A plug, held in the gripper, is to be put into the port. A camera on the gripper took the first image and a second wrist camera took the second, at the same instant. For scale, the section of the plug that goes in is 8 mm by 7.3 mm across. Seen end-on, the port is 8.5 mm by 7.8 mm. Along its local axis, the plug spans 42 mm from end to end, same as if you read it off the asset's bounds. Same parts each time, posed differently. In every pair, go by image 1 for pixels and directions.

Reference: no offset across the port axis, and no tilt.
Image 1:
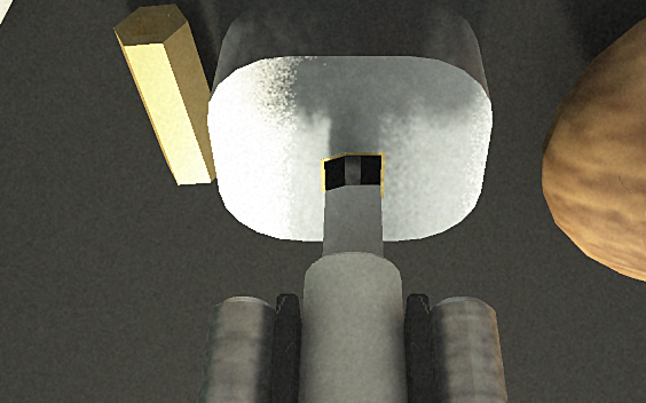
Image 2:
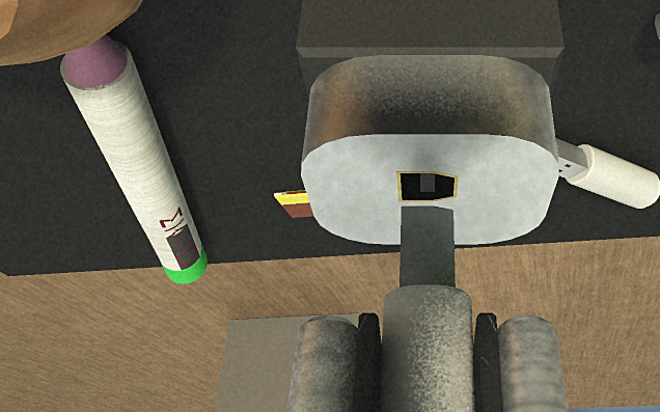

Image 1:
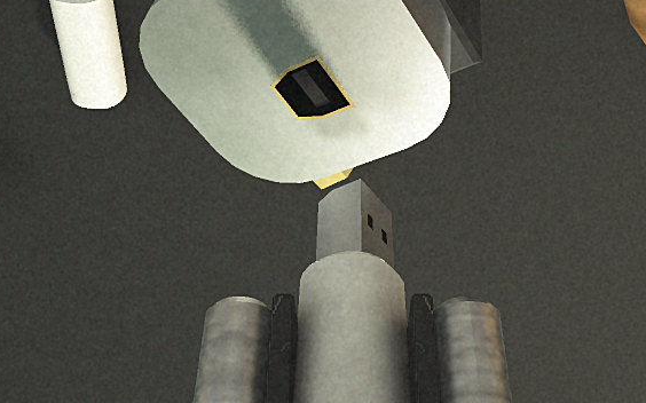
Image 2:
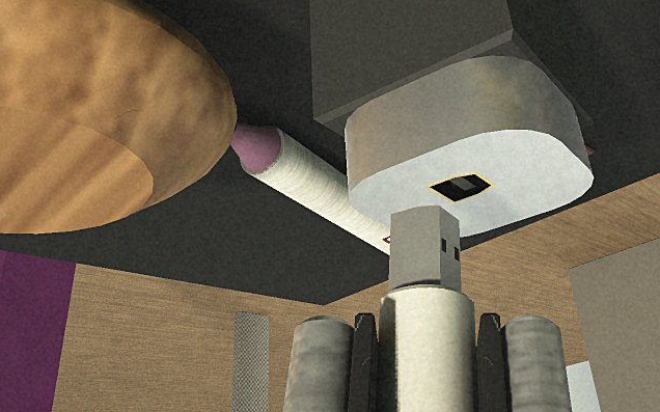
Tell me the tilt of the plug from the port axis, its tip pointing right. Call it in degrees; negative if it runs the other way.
-7.2
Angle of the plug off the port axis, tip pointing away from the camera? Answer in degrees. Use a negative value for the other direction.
-1.7
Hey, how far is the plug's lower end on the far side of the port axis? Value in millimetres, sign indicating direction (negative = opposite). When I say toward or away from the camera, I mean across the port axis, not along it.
9.9
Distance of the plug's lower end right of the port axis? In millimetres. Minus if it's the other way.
8.7
